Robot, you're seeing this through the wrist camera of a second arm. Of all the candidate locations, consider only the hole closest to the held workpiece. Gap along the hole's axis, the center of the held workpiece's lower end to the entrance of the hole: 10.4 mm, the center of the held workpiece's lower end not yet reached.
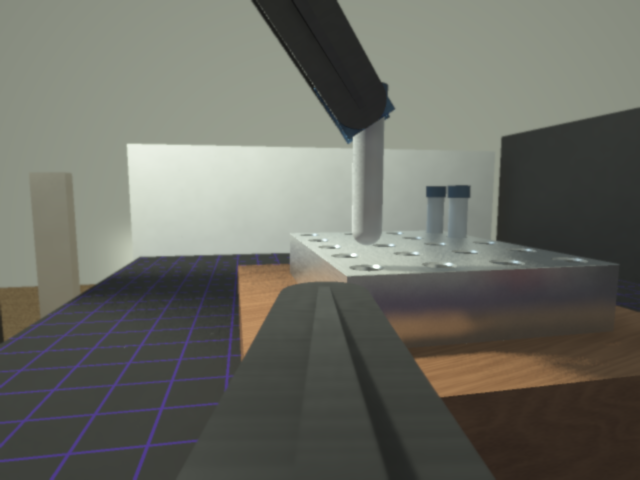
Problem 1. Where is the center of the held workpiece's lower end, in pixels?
[366, 245]

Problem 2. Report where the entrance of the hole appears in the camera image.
[366, 267]

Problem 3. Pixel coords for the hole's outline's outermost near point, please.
[366, 270]

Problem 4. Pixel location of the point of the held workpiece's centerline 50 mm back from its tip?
[368, 137]

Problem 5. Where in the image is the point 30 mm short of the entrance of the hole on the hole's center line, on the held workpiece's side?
[367, 204]

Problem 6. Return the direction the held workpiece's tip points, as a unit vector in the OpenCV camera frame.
[0.00, 0.99, 0.12]

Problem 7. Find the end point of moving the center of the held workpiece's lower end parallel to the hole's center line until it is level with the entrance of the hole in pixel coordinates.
[366, 267]

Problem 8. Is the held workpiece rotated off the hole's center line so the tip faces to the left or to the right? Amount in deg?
0 degrees

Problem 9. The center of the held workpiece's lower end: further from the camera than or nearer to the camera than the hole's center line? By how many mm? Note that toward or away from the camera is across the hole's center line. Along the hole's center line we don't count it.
Can't tell exactly from this view: probably between 7.0 mm nearer and 4.0 mm further. I'd look again from closer, or from another side.
